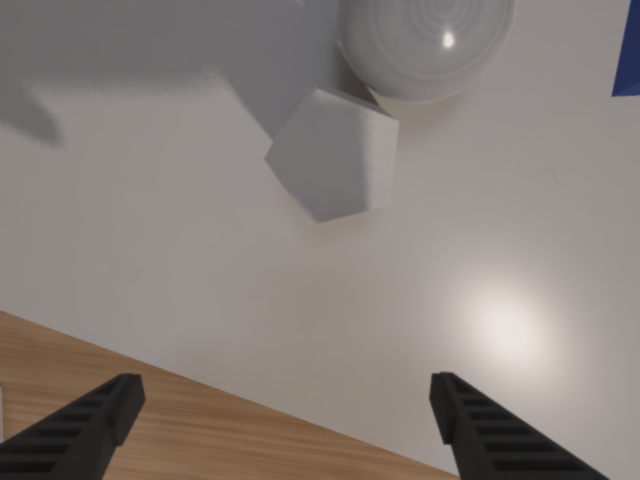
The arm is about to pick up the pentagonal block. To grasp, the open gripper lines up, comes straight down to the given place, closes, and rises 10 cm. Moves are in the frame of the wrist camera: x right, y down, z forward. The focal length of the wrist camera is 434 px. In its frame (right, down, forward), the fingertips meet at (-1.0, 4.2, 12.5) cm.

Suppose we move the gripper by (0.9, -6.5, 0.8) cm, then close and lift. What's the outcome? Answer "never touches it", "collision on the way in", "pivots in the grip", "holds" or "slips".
never touches it

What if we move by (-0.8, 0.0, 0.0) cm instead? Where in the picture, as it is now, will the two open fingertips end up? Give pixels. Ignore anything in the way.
(116, 386) and (402, 385)

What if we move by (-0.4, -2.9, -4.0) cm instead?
(39, 309) and (462, 307)

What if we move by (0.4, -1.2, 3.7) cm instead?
(194, 319) and (414, 318)

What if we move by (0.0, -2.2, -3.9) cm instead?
(64, 342) and (479, 340)

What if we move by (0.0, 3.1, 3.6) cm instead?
(183, 438) and (405, 437)

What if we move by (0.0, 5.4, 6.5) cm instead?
(204, 459) and (391, 458)

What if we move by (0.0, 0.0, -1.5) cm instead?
(120, 406) and (444, 405)

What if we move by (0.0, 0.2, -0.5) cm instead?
(137, 398) and (433, 397)
